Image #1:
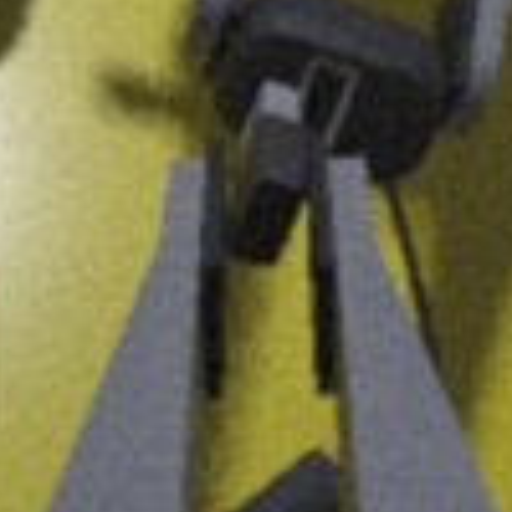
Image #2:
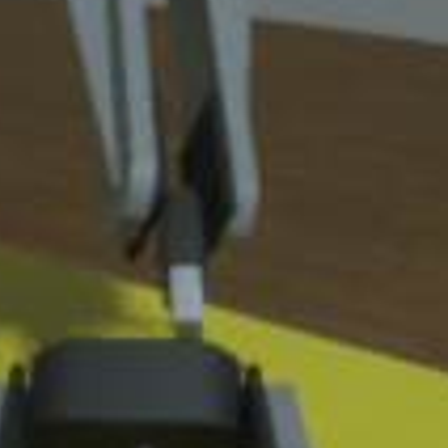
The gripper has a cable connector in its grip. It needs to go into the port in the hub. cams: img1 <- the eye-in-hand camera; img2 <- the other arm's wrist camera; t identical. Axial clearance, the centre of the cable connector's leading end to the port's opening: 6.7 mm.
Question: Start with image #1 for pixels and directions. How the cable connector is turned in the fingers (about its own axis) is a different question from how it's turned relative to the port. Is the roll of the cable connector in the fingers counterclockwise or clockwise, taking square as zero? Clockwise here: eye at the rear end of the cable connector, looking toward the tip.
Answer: Clockwise
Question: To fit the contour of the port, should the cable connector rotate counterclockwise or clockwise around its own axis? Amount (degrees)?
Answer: Counterclockwise, 1 degree
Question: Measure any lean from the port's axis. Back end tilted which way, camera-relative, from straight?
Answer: Away from the camera.
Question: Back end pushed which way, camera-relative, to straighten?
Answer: Toward the camera.
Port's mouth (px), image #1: (320, 102)
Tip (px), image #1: (269, 119)
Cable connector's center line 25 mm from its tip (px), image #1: (267, 208)
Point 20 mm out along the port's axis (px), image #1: (316, 160)
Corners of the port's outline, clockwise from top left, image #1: (316, 62), (351, 74), (324, 142), (290, 130)
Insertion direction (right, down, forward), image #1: [0.07, -0.26, 0.96]
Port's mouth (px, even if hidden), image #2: (146, 367)
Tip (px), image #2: (189, 341)
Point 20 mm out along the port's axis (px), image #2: (149, 268)
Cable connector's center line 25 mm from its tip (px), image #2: (179, 228)
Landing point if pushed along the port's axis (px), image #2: (189, 375)
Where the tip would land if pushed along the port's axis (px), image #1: (271, 101)
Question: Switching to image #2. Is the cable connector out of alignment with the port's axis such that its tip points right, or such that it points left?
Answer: Right
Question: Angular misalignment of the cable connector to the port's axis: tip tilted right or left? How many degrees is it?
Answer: Right, 4 degrees
